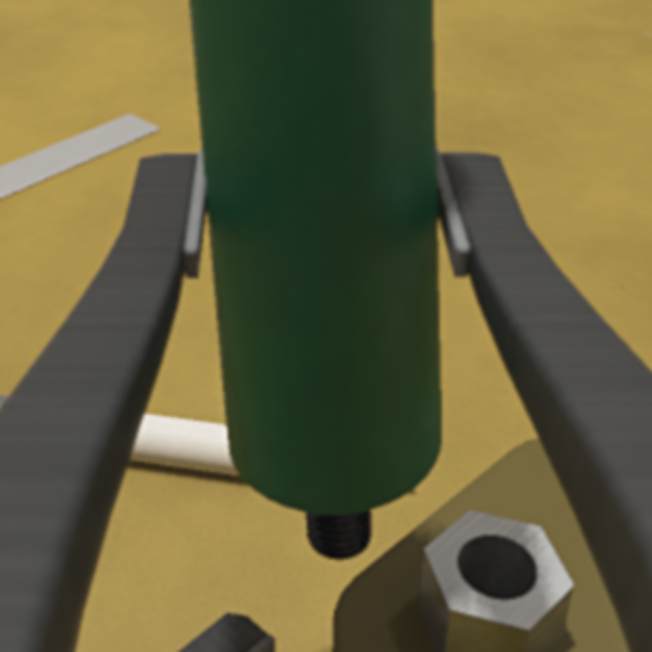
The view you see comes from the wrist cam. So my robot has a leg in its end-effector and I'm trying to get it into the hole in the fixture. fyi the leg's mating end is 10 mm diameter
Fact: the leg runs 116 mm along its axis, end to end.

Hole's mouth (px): (497, 566)
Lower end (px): (339, 535)
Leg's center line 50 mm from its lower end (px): (324, 255)
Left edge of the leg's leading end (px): (307, 532)
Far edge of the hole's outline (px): (497, 535)
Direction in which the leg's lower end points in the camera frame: [0.07, 0.88, 0.47]
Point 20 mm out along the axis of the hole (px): (511, 464)
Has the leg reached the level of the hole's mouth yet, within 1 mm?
Yes
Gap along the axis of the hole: 0 mm
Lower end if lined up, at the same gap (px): (497, 564)
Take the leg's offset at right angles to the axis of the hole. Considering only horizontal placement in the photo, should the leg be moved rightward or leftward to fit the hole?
It should be moved rightward.
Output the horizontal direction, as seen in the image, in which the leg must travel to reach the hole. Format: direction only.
right
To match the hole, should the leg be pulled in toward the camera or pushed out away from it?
Pulled in
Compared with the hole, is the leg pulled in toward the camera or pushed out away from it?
Pushed out
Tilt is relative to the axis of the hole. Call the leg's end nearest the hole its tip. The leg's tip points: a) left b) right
b
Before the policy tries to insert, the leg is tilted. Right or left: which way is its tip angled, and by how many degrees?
Right, 4 degrees
